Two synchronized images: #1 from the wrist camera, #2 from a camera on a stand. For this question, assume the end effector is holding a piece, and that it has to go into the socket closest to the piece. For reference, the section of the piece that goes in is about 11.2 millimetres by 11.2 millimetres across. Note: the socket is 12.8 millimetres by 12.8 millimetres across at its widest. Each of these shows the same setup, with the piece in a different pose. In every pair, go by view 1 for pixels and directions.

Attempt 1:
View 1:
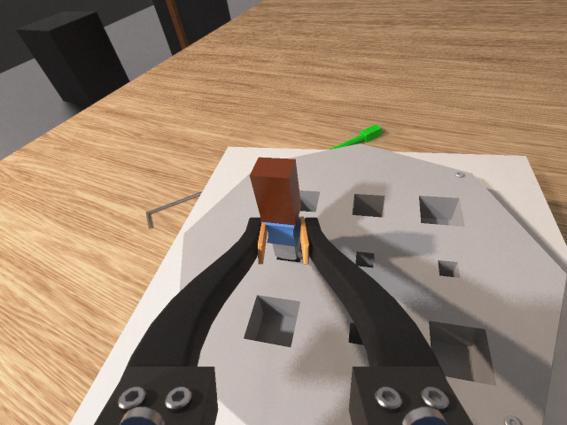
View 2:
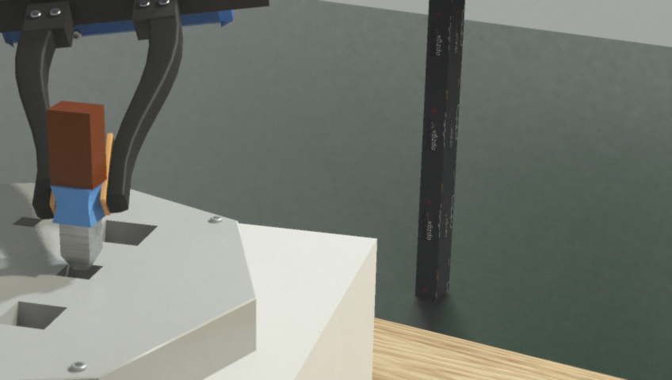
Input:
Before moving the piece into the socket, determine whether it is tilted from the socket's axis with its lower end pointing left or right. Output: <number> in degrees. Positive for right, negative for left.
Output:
0

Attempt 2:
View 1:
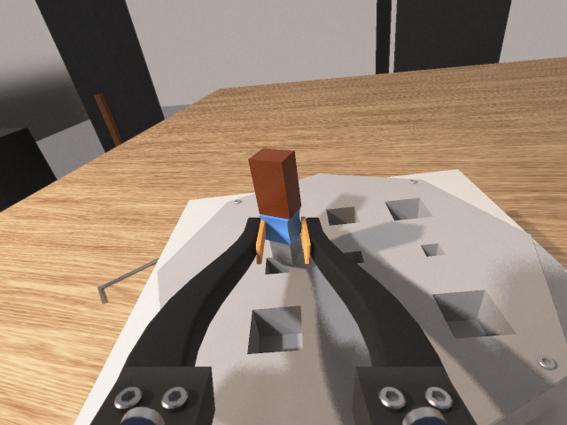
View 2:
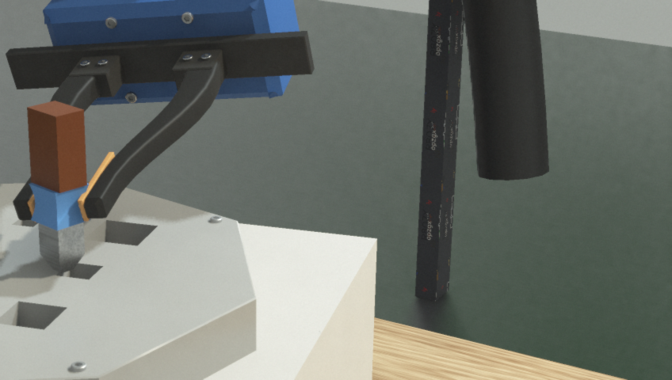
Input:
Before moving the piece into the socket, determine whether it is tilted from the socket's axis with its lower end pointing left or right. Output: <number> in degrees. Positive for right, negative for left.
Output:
0
